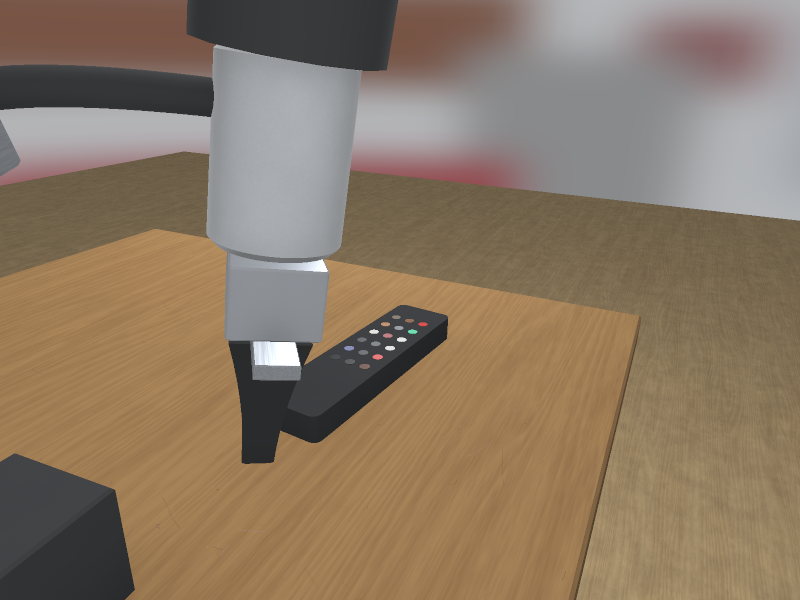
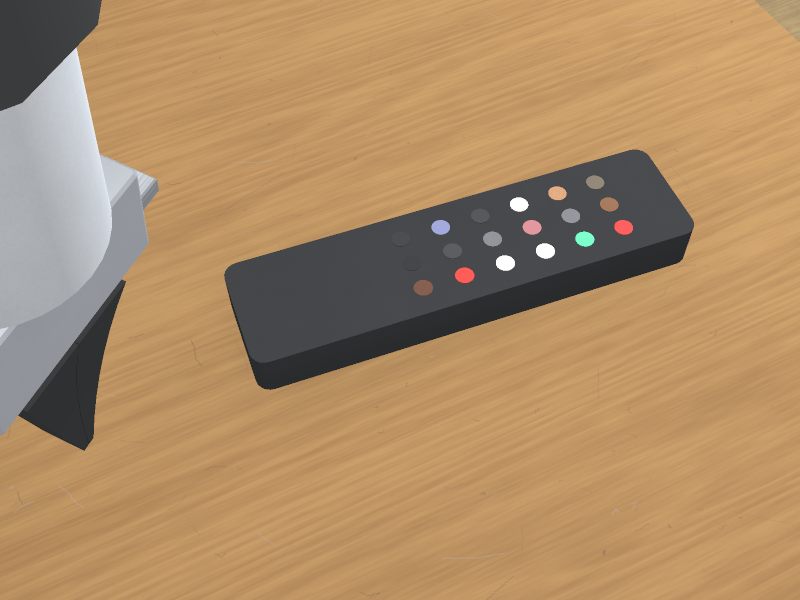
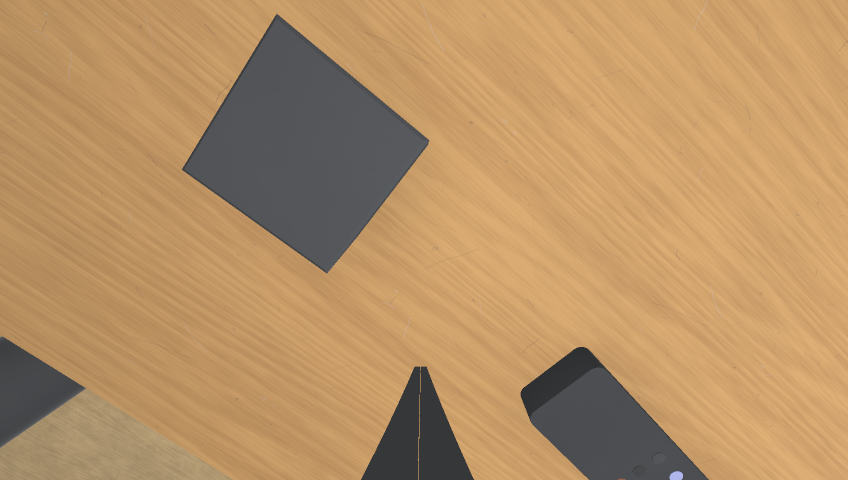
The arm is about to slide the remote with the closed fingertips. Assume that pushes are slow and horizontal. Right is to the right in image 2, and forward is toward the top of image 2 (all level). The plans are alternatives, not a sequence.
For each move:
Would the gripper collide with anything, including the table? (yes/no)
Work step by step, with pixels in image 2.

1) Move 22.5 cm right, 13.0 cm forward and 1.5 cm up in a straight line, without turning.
Path of the gripper's tip: (69, 435) to (730, 98)
Height above the table: 3.4 cm to 4.9 cm
Nothing is in the way.
Answer: no

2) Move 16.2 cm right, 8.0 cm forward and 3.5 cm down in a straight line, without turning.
Path of the gripper's tip: (69, 435) to (557, 290)
Height above the table: 3.4 cm to -0.1 cm
After 8.8 cm, a finger hits the remote at (315, 347).
Answer: yes

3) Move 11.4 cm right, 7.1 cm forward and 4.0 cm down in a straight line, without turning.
Path of the gripper's tip: (69, 435) to (431, 316)
Height above the table: 3.4 cm to -0.6 cm
After 6.6 cm, a finger hits the remote at (259, 362).
Answer: yes
